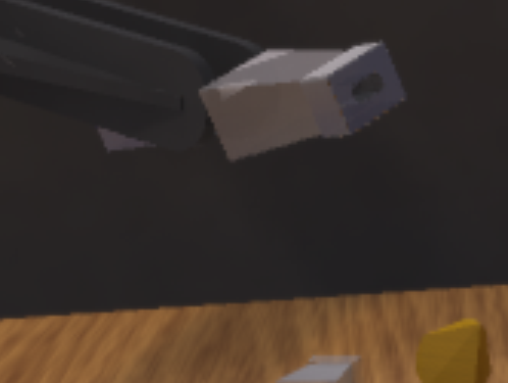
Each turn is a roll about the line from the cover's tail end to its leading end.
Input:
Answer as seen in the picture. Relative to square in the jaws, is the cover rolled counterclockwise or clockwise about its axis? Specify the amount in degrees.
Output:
18° counterclockwise
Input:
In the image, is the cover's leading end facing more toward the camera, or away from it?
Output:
Toward
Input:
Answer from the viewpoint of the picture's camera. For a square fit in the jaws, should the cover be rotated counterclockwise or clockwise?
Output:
Clockwise
